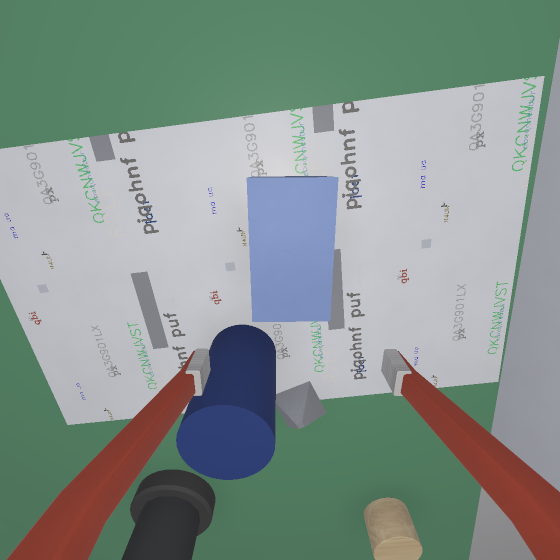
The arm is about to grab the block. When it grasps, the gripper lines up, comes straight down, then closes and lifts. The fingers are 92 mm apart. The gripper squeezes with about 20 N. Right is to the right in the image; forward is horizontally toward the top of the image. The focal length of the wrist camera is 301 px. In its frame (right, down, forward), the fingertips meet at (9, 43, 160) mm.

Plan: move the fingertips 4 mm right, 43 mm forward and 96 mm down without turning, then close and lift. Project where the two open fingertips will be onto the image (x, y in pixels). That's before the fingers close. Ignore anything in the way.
(236, 241) and (353, 242)

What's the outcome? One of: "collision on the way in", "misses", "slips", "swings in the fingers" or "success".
success

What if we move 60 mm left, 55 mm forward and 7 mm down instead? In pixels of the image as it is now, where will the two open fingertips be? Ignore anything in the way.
(80, 255) and (268, 256)

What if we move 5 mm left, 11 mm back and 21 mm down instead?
(211, 354) and (361, 355)

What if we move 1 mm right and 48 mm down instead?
(226, 318) and (361, 318)

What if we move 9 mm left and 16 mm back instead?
(194, 384) and (361, 384)

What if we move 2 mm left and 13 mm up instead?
(199, 375) and (386, 375)

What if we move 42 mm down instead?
(223, 322) and (361, 323)

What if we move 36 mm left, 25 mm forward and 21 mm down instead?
(150, 300) and (311, 301)

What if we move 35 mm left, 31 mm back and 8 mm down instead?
(158, 396) and (313, 396)
